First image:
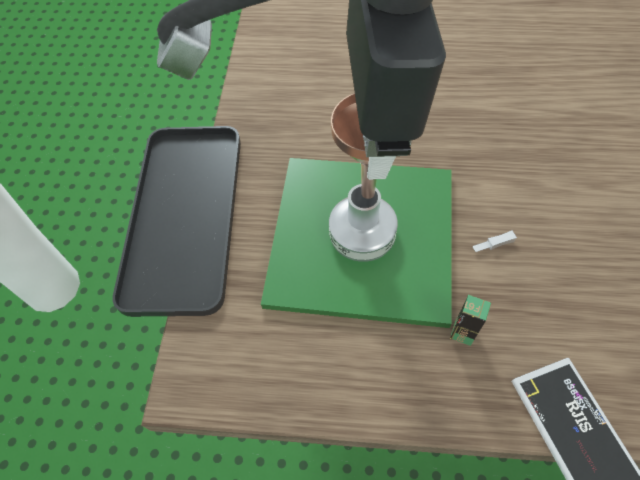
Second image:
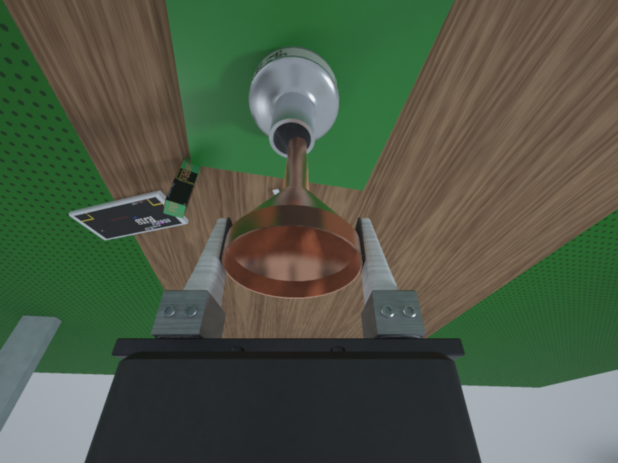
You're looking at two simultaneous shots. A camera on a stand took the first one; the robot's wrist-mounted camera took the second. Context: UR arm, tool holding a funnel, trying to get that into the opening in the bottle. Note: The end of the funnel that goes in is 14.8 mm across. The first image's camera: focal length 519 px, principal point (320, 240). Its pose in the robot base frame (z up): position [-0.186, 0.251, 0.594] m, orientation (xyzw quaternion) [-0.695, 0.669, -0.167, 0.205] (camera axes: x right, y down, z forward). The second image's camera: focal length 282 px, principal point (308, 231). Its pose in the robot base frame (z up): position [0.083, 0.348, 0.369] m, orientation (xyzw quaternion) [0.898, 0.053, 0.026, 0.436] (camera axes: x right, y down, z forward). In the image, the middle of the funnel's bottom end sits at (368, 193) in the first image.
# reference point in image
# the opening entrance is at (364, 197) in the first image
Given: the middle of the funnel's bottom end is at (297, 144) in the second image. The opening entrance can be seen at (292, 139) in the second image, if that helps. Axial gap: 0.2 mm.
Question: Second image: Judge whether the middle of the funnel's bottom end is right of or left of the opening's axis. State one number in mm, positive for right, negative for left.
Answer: 3.8

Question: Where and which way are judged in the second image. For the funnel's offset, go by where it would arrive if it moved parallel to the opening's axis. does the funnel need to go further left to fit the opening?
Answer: yes

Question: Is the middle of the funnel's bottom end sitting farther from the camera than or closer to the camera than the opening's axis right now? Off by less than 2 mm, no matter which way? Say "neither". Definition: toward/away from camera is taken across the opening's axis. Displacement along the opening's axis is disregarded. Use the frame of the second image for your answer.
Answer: farther

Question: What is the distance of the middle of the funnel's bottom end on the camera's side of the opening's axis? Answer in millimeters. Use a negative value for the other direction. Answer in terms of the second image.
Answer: -3.4
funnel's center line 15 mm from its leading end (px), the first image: (368, 183)
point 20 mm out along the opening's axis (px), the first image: (365, 183)
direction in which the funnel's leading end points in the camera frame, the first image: [0.04, 0.51, 0.86]
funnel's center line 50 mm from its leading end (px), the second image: (295, 199)
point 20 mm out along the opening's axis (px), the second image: (290, 159)
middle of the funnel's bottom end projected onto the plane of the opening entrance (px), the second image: (297, 144)
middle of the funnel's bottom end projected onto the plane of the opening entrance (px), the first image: (368, 193)

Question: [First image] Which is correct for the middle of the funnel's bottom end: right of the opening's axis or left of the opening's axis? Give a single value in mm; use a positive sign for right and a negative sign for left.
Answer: 3.1

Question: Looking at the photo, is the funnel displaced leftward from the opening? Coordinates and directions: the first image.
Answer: No
